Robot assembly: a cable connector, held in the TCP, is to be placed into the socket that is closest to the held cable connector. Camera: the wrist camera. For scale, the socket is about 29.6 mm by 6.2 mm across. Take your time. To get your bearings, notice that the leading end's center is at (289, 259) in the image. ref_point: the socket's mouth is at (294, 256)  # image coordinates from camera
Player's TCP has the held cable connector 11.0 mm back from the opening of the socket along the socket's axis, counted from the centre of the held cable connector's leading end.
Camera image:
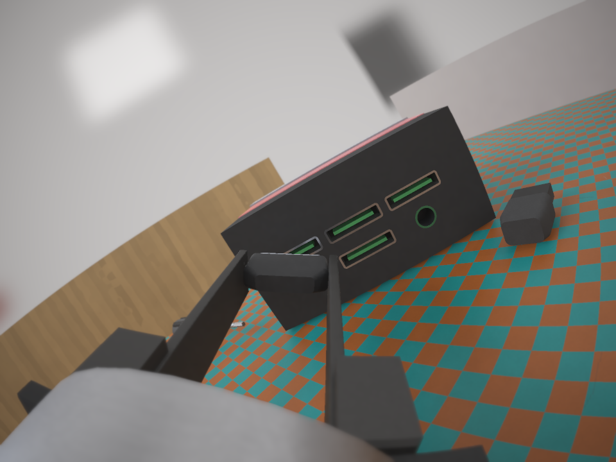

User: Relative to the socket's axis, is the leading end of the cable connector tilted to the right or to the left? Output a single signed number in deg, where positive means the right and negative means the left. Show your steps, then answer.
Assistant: Leading end at (289, 259)
30 mm back along its center line: (284, 282)
If it were straight, that would be at (282, 283)
The difference has a component of 1.7 px to the right
At about 2.47 px/mm, that's 1.7 / 2.47 = 0.7 mm
Its back end leans asin(0.7 / 30) = 1° that way, so its leading end points to the left
Answer: -1
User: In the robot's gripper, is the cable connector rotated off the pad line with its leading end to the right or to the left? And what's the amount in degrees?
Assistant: 3° left
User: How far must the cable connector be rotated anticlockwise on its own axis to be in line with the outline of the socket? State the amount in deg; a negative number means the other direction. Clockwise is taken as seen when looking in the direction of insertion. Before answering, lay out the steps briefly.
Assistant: Across its leading end, its midline runs from (260, 258) to (319, 260)
Matched to the socket, that would run from (265, 272) to (315, 245)
So it's rolled about 32° clockwise
Answer: 32
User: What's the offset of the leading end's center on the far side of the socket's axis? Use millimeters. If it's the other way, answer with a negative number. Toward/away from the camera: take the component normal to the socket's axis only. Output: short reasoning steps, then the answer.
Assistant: Leading end at (289, 259), socket at (294, 256)
Gap along the axis ≈ 11.0 mm
Pushed straight in, it lands at (291, 252)
Its miss has a component of 3.0 px nearer to the camera
Scale that way ≈ 1.78 px/mm
Offset = 3.0 / 1.78 = 1.7 mm
Answer: -1.7
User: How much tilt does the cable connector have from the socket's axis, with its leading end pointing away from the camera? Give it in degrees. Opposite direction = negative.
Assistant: 2
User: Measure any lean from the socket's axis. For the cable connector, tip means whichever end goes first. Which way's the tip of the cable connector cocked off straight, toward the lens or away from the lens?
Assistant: Away
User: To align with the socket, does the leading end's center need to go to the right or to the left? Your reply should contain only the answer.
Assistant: right
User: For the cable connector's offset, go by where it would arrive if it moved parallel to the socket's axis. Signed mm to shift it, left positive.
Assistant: -1.7 mm
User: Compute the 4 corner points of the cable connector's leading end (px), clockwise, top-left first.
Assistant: (260, 252), (319, 254), (319, 265), (260, 263)
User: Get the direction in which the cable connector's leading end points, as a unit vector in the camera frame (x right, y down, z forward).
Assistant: [0.01, -0.23, 0.97]
